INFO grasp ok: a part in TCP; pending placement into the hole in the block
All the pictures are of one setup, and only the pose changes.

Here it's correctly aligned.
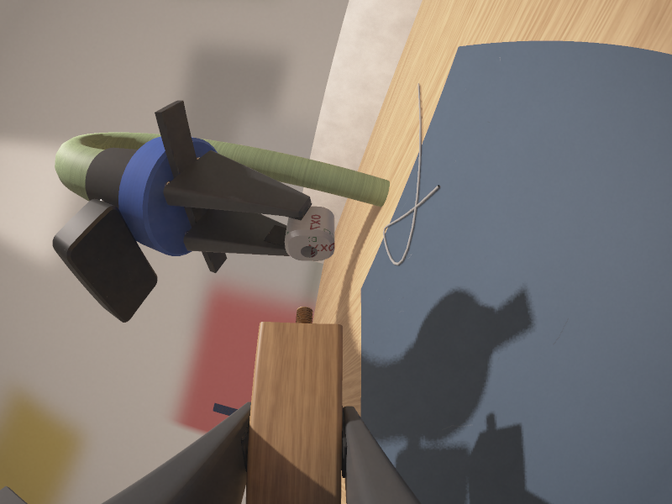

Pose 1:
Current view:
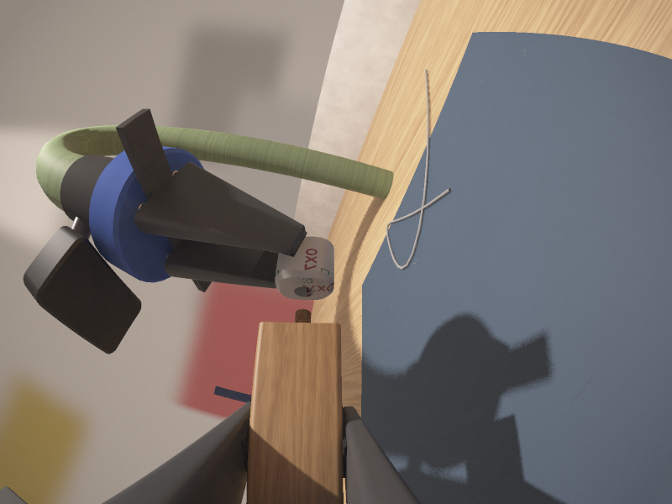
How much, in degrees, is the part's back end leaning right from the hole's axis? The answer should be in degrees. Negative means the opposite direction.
0.4
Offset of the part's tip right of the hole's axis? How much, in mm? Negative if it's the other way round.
0.2

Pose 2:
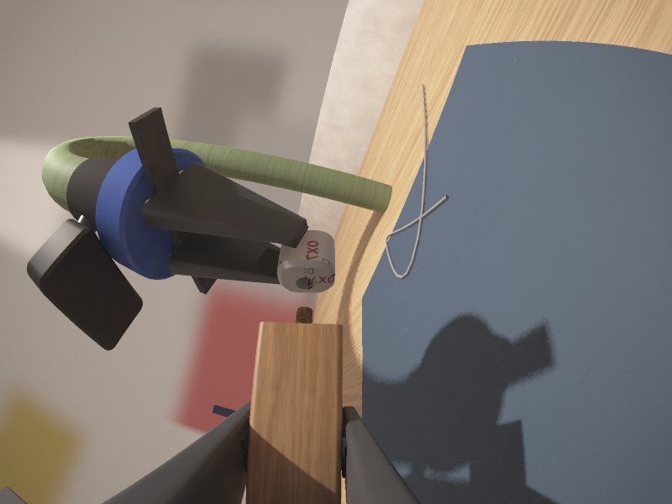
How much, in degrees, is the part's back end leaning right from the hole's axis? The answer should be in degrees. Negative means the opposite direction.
0.0
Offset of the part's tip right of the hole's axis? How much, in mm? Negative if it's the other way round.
0.5

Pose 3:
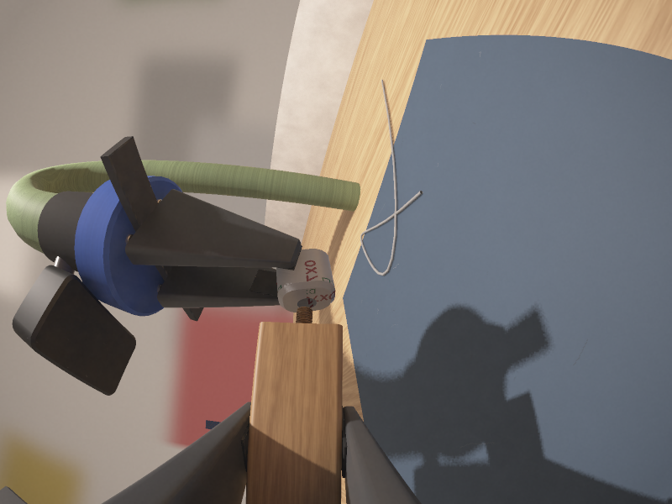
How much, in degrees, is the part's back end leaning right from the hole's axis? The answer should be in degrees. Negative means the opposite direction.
-9.4
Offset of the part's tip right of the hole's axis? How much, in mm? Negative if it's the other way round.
-1.1

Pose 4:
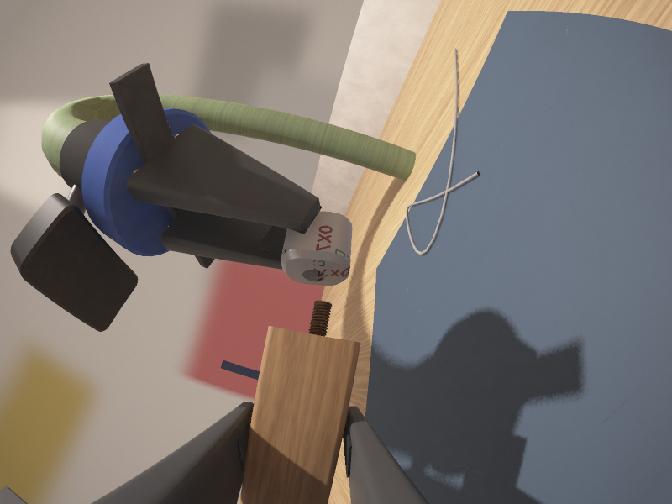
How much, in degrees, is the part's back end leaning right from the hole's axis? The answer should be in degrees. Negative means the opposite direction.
-4.4
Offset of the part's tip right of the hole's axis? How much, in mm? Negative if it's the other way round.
3.9
